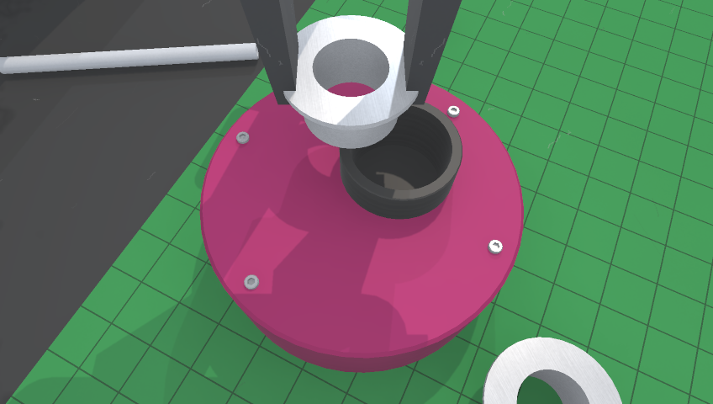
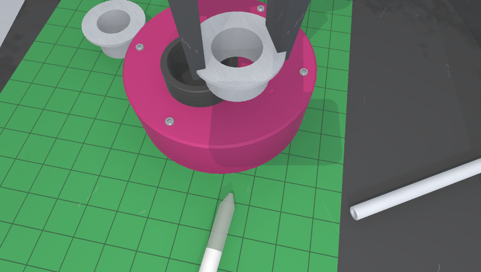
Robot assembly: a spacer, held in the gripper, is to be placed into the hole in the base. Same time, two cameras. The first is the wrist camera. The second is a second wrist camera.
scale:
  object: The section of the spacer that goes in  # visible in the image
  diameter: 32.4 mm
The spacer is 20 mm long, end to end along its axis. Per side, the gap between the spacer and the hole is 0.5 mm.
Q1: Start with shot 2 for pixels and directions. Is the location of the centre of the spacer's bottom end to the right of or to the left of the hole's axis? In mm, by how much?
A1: 18.5 mm right

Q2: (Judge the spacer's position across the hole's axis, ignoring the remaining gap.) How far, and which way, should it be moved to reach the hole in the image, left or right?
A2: 18.5 mm left

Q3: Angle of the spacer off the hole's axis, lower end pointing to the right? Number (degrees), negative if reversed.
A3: 0

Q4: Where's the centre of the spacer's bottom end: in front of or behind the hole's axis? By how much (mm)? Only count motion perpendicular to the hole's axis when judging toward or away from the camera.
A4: 11.5 mm in front

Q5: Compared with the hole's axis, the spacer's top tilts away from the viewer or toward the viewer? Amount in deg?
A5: 1° toward
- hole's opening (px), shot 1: (400, 145)
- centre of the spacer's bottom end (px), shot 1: (350, 108)
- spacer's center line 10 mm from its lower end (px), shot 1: (350, 88)
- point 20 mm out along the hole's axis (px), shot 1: (407, 105)
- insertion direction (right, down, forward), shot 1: [0.00, 0.43, 0.90]
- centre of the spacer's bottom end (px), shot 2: (237, 74)
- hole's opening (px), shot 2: (199, 59)
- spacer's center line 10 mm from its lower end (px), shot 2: (237, 61)
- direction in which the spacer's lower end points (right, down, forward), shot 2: [0.00, 0.43, 0.90]
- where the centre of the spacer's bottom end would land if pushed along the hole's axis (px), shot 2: (237, 74)
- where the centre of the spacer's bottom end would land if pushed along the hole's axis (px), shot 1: (350, 109)
